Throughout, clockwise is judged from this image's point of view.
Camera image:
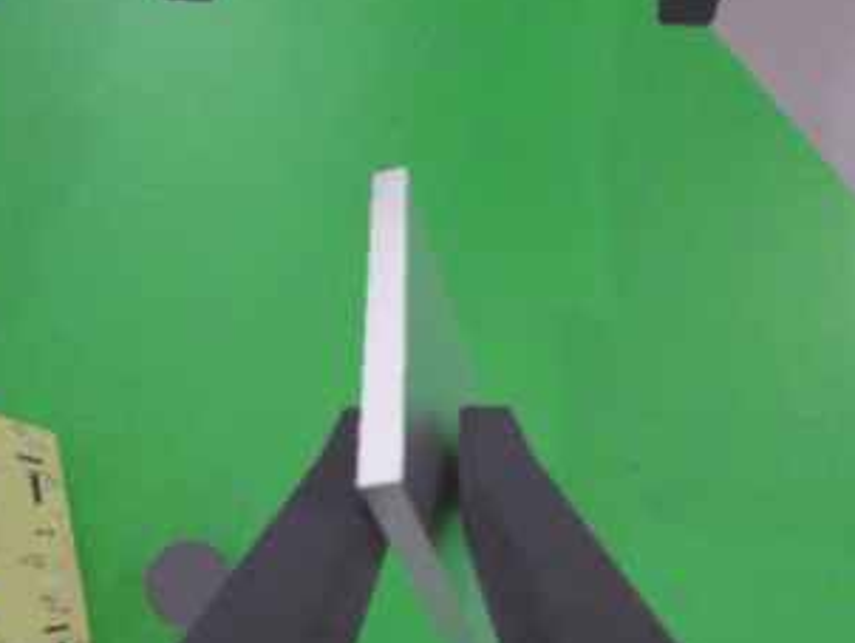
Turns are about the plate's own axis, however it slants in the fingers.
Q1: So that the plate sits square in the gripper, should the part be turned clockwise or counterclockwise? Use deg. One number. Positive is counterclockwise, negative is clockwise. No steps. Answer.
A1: -13
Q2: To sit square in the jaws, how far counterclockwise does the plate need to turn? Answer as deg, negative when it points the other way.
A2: -13
